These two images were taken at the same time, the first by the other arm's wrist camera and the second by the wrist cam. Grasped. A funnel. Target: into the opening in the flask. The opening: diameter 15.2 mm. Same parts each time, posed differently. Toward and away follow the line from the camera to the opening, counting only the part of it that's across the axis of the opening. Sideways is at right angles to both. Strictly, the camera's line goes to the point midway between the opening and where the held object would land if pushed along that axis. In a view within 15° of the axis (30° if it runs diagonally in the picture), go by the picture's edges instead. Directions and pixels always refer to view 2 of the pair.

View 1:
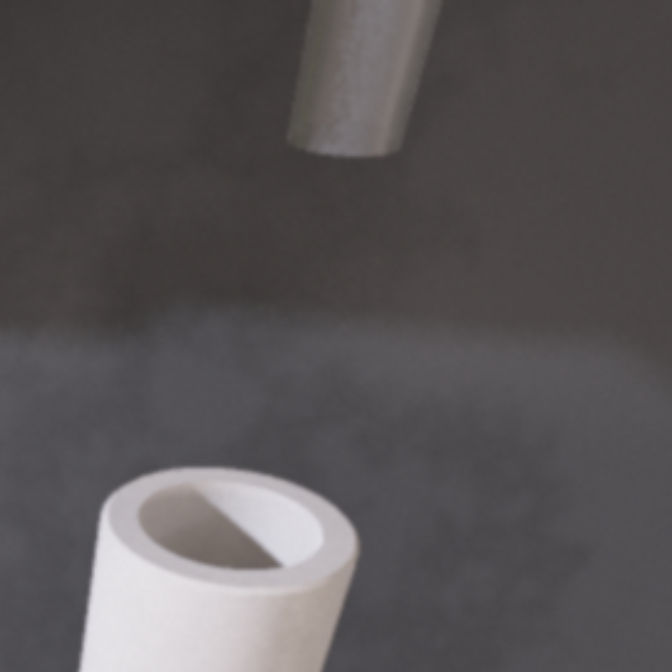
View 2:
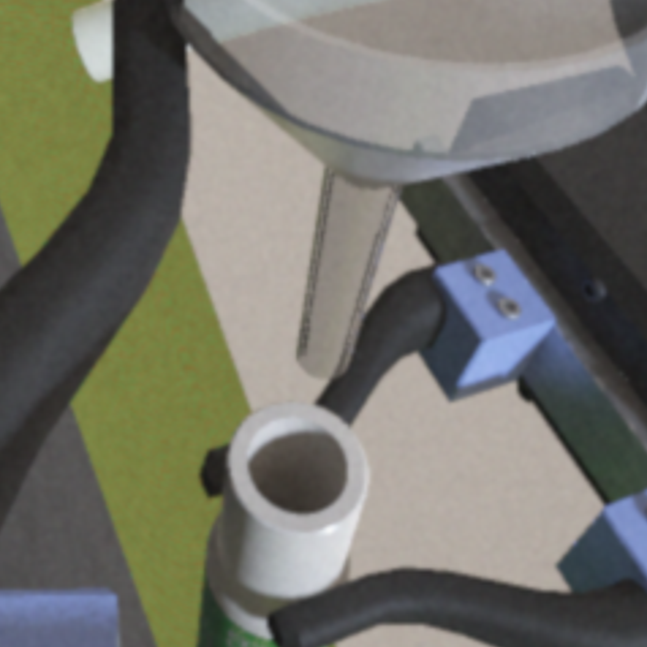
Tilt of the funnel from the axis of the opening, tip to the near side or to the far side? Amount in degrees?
Far side, 0.1°

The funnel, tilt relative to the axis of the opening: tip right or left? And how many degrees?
Left, 0.4°

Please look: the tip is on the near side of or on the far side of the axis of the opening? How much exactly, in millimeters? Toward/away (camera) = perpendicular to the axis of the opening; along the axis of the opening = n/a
Far side, 2 mm

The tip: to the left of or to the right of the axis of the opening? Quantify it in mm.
0 mm
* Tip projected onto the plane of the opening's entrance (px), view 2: x=301, y=453
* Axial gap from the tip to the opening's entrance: 28 mm

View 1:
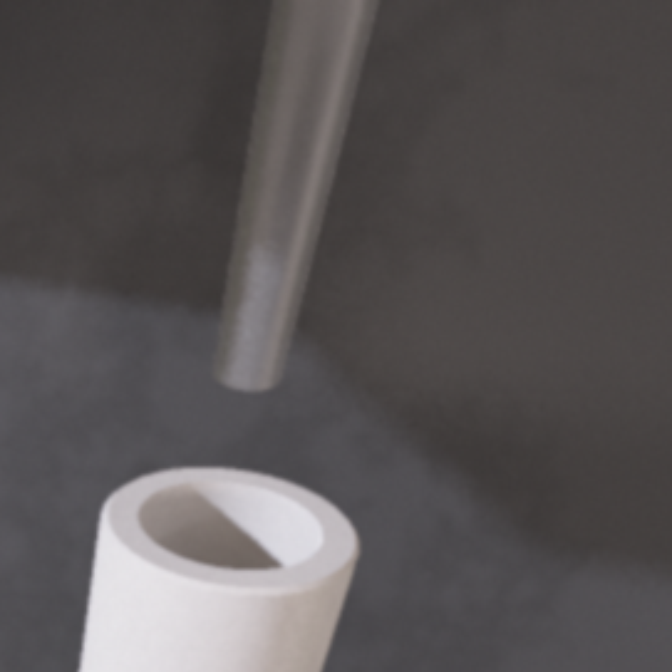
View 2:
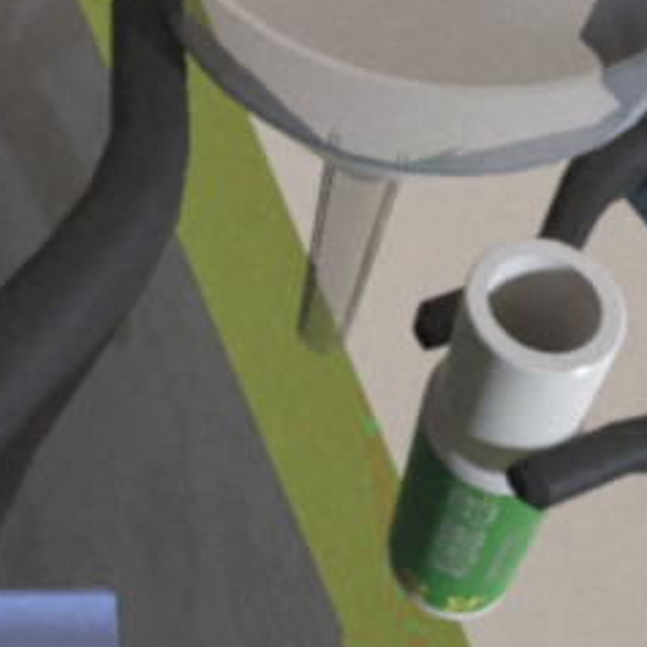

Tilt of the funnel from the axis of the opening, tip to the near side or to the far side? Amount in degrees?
Near side, 1.7°

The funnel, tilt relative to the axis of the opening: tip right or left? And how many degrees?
Left, 3.9°

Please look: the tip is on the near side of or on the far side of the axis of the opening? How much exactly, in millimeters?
Near side, 14 mm

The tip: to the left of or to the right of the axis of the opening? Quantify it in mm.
Left, 27 mm
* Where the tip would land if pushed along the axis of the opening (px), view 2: x=322, y=334
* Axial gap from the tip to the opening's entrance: 1 mm

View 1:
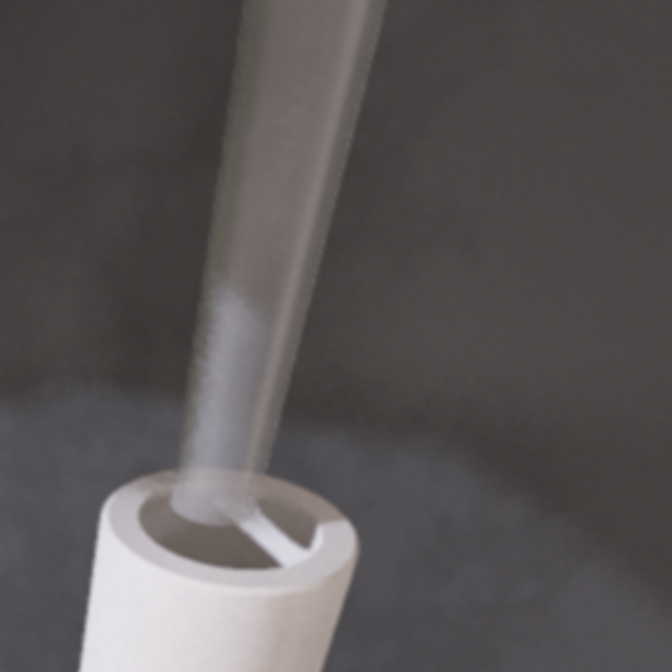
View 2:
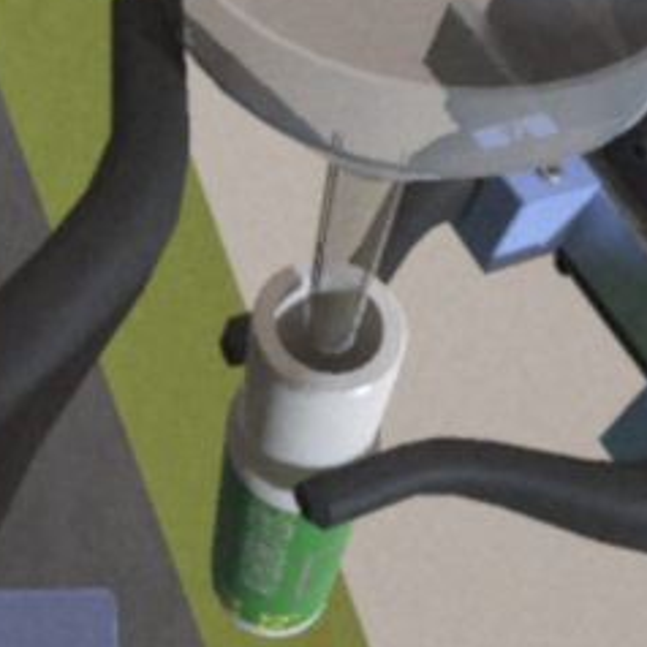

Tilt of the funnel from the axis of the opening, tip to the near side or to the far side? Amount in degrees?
Far side, 0.4°

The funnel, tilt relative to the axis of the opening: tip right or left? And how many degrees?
Right, 0.1°

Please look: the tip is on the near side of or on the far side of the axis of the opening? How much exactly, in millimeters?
Near side, 2 mm
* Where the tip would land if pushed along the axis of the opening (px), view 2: x=327, y=334
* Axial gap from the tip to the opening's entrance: 1 mm

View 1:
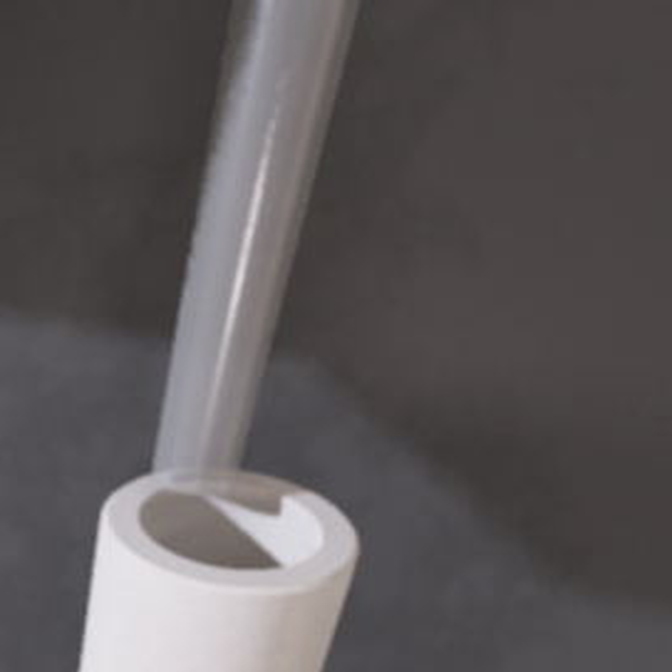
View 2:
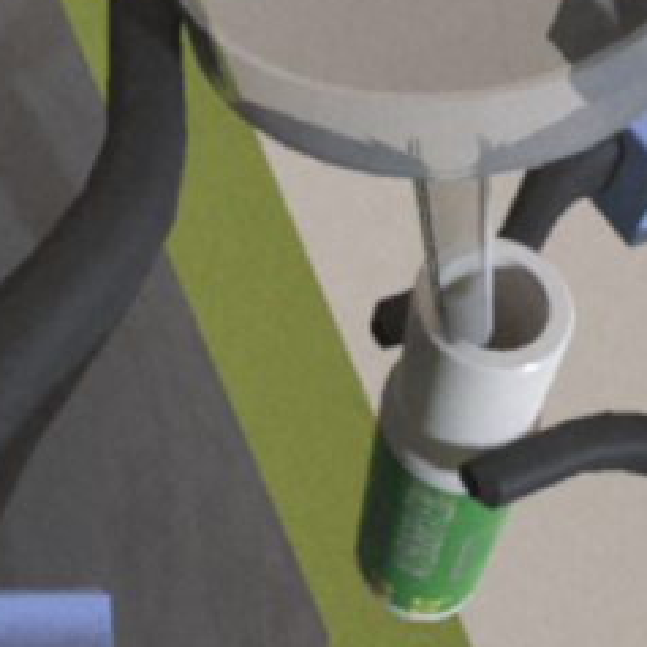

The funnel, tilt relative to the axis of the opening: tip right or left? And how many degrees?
Right, 8.7°

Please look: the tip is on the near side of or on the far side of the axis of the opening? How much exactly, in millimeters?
Near side, 6 mm

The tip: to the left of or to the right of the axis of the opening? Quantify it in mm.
Left, 3 mm
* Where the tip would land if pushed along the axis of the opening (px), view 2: x=463, y=329
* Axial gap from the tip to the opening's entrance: 1 mm

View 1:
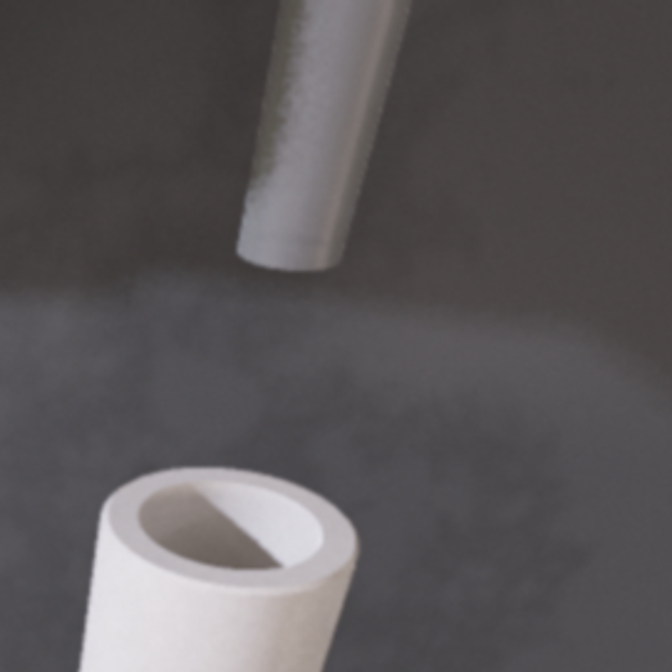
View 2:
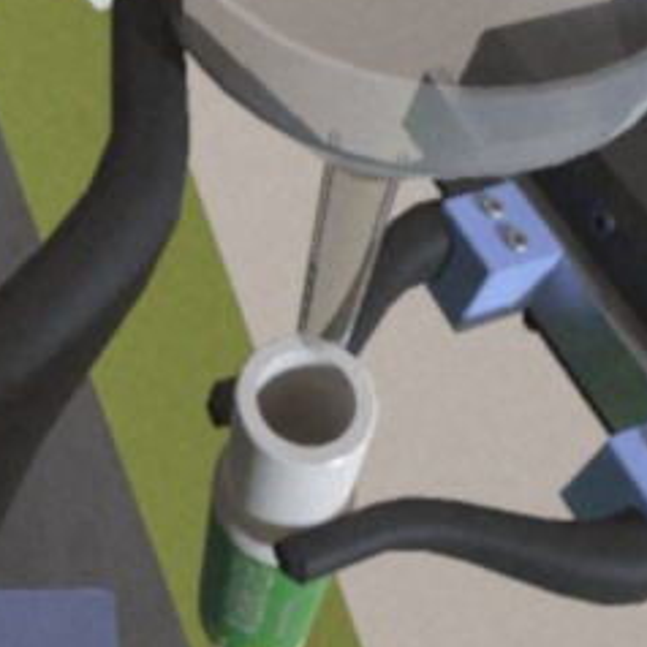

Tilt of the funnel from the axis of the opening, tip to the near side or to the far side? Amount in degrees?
0.0°

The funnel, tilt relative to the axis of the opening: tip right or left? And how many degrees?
0.0°

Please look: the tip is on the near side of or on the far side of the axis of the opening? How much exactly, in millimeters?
0 mm

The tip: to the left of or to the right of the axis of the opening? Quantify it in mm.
0 mm
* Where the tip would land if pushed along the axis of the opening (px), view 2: x=305, y=398
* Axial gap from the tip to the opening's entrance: 21 mm

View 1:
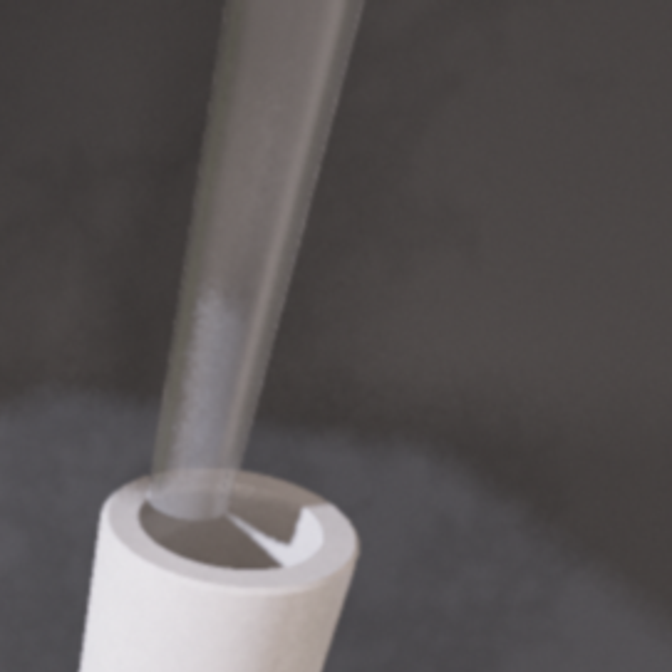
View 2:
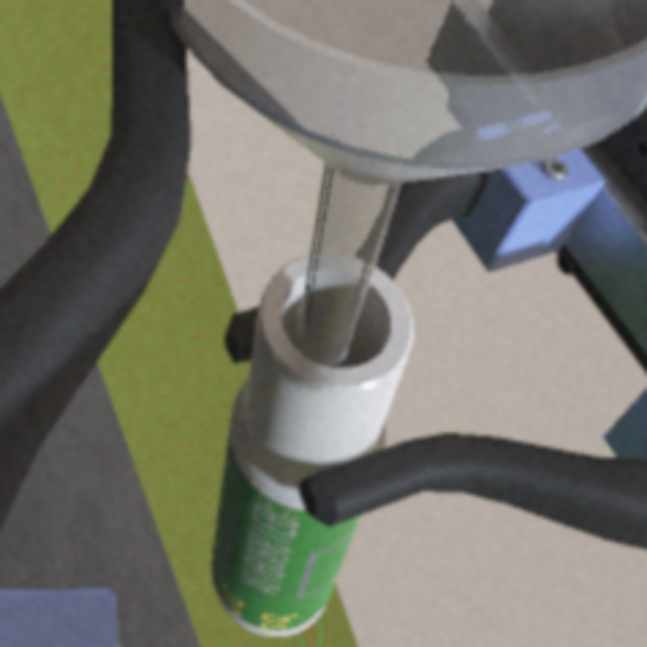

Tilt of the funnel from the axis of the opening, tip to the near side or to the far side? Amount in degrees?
Near side, 1.0°

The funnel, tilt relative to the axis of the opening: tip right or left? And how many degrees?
Right, 0.2°

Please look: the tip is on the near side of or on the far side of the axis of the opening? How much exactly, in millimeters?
Near side, 4 mm

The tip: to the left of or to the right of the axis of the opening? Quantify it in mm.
Left, 1 mm
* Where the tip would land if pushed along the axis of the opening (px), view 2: x=322, y=343
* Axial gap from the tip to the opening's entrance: 0 mm
